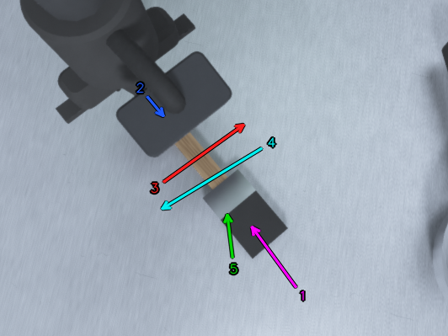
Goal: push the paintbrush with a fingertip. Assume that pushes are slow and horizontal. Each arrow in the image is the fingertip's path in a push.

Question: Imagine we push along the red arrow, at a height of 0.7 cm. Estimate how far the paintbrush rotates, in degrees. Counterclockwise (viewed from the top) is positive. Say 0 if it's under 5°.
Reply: -44
